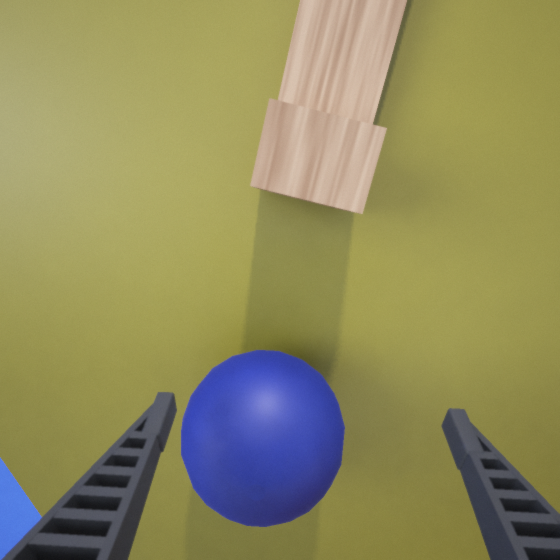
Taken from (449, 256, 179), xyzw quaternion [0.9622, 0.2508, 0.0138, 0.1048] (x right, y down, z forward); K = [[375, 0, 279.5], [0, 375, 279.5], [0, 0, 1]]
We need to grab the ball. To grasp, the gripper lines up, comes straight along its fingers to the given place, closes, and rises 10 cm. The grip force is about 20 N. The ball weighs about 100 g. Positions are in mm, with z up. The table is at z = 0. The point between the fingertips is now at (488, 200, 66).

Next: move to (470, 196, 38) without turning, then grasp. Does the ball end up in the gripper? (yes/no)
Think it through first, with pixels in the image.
Open fingertips: (152, 352) and (372, 364)
Their height above the table: 38 mm
Way in: clear.
The fingers overlap it by 24 mm from their tips.
They meet a corner or a slope.
That's too steep for friction to hold.
Answer: no

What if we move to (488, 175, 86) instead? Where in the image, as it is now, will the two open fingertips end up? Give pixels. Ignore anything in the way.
(118, 504) and (422, 523)

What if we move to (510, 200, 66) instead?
(234, 430) and (499, 446)

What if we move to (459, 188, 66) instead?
(81, 390) and (347, 405)

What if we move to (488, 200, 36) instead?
(197, 363) and (414, 375)

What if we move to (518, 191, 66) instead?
(240, 460) and (500, 476)

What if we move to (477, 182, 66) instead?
(122, 428) and (384, 444)

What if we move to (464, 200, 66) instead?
(109, 367) and (380, 382)
